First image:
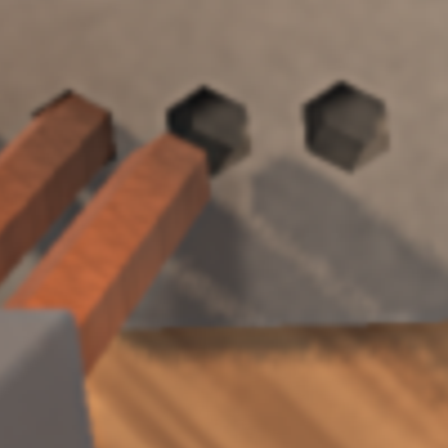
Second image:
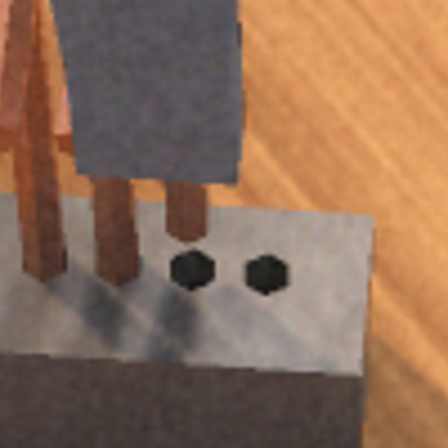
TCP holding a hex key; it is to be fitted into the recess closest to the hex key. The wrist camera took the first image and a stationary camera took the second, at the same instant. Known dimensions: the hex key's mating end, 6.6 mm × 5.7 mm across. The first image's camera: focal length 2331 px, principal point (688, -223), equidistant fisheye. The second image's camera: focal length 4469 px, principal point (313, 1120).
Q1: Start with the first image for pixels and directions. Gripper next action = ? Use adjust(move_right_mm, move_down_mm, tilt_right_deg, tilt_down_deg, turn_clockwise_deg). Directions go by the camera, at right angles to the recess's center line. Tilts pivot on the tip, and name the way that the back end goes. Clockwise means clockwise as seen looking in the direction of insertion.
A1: adjust(0.4, 0.0, 0, 0, 0)
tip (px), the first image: (171, 174)
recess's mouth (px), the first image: (208, 132)
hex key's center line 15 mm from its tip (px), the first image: (119, 242)
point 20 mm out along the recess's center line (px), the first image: (145, 215)
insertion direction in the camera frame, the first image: [0.02, -0.14, 0.99]
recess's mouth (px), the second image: (192, 269)
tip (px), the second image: (188, 227)
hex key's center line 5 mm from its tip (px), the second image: (187, 206)
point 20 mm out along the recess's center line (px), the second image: (188, 188)
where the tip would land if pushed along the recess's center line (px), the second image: (190, 269)
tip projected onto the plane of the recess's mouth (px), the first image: (203, 132)
